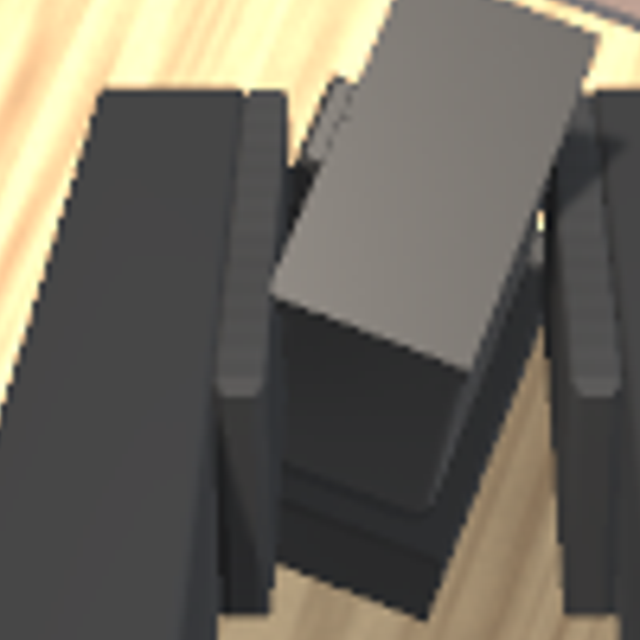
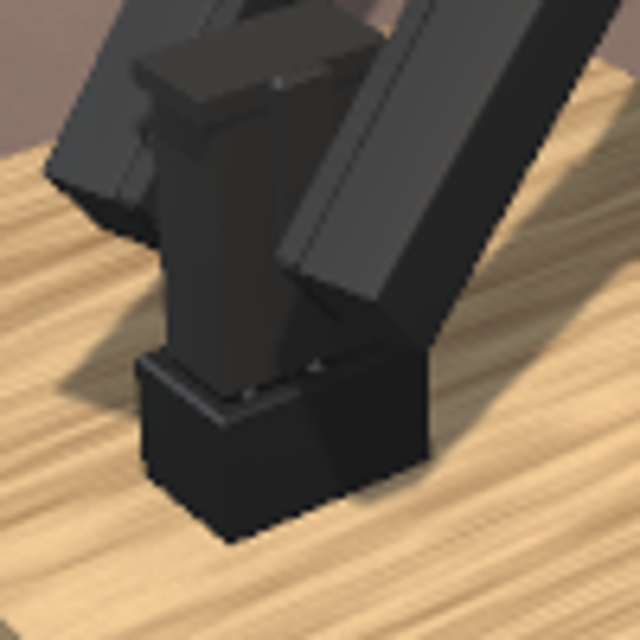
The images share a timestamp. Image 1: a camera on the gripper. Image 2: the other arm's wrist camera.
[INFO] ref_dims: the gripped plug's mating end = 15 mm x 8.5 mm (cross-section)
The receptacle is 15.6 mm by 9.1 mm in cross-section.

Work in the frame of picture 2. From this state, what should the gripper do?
It's lined up and straight, so slide it straight in.

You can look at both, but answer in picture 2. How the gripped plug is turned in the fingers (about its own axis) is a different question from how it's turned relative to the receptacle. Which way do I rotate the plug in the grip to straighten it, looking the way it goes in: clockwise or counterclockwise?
counterclockwise

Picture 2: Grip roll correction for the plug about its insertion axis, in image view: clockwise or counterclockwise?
counterclockwise

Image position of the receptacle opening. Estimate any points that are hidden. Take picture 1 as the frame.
(395, 356)

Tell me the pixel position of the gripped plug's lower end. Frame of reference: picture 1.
(400, 352)

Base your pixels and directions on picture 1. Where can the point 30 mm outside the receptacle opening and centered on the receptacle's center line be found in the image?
(442, 120)

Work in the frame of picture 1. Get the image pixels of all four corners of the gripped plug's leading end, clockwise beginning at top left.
(375, 193), (531, 252), (427, 518), (265, 455)

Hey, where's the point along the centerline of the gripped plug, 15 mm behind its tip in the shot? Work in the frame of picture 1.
(421, 245)

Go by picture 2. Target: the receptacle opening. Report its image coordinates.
(281, 346)

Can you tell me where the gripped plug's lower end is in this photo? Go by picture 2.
(277, 344)

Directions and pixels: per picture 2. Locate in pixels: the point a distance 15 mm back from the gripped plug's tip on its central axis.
(268, 170)

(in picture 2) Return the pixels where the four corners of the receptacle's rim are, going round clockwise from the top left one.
(161, 355), (331, 290), (399, 337), (227, 406)

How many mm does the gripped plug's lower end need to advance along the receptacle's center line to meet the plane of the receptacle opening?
0.2 mm

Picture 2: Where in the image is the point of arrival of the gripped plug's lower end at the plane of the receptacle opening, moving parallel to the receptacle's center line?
(277, 346)

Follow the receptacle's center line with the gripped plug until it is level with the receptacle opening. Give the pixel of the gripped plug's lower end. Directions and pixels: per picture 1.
(400, 353)
